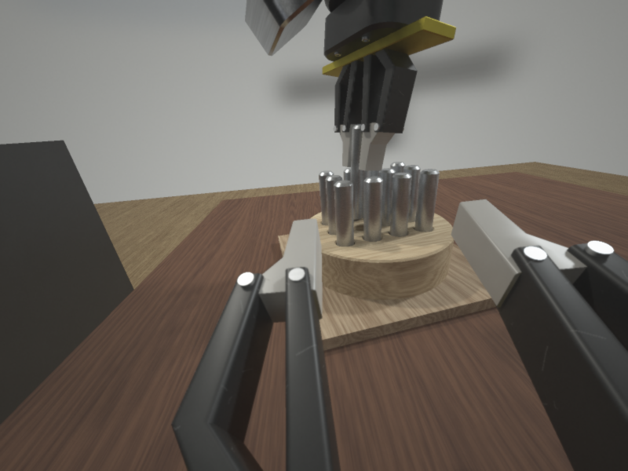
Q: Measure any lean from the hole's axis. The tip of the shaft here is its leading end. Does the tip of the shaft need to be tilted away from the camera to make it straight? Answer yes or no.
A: no
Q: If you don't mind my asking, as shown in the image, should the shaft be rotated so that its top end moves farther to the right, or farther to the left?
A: Its top end should move 3° farther to the left.
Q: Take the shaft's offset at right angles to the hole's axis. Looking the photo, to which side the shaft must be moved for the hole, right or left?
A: Right
